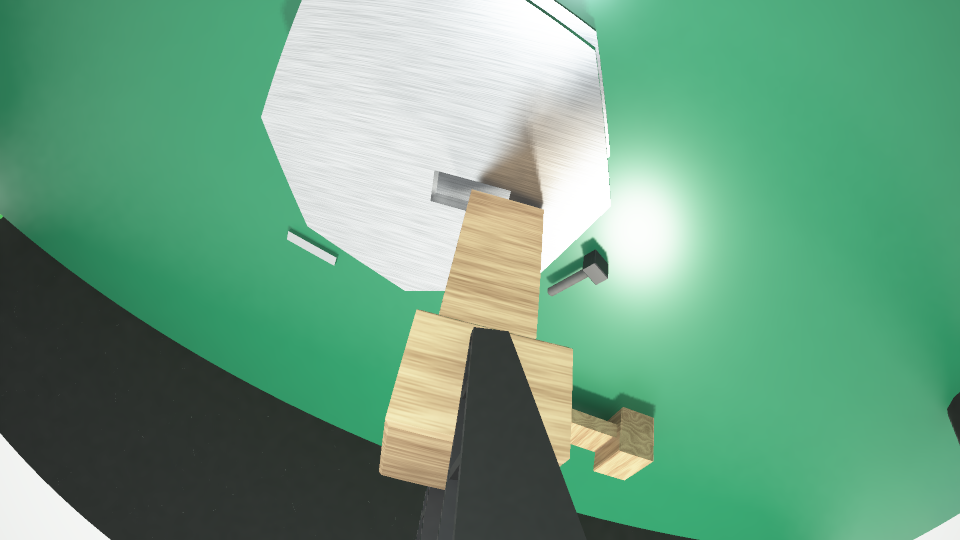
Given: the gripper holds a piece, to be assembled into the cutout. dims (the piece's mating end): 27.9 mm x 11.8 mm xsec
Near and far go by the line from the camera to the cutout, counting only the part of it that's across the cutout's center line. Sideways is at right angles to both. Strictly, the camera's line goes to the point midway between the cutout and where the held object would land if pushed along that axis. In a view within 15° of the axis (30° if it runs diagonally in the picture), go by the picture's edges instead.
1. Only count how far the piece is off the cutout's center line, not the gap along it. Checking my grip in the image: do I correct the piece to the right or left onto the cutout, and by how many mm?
Left, 14.5 mm

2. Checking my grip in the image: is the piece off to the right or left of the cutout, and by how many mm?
Right, 14.5 mm

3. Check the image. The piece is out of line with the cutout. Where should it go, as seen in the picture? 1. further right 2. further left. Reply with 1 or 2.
2

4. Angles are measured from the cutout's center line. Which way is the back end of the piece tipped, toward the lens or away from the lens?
Away from the lens

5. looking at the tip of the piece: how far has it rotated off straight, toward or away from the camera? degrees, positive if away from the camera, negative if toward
-4°

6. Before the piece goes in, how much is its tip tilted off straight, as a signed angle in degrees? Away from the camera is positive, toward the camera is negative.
-4°

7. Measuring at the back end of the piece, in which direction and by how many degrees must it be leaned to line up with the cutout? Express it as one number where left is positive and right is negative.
+8°

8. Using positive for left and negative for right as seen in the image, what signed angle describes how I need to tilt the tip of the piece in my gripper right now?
-8°

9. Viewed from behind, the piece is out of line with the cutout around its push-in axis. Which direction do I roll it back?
Counterclockwise

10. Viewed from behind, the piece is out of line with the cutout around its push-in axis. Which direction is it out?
Clockwise
